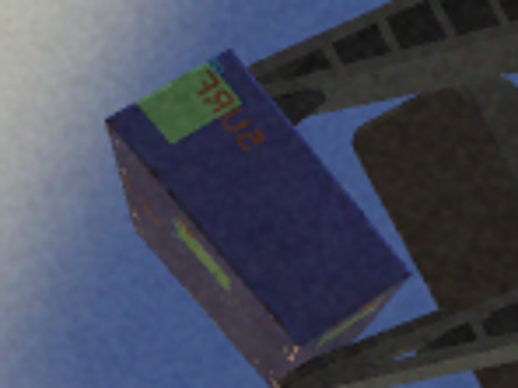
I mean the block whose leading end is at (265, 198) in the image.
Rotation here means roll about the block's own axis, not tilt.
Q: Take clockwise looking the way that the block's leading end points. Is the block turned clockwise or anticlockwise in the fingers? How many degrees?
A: 11° clockwise
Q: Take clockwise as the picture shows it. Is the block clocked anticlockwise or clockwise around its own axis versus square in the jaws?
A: anticlockwise
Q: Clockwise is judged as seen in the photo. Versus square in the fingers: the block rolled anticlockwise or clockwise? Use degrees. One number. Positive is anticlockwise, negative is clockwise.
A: 11
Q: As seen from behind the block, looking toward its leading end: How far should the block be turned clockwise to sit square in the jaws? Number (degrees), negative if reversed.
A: -11
